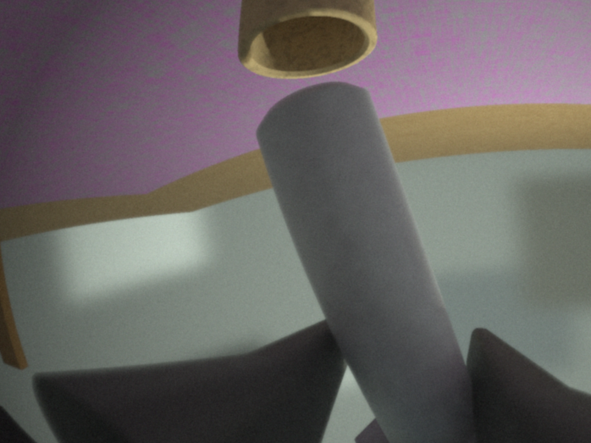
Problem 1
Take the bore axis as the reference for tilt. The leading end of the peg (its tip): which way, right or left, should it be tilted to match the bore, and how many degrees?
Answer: Right, 13°
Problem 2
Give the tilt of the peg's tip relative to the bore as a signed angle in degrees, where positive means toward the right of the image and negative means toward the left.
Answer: -13°
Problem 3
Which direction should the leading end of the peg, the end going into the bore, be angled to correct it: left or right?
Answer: right
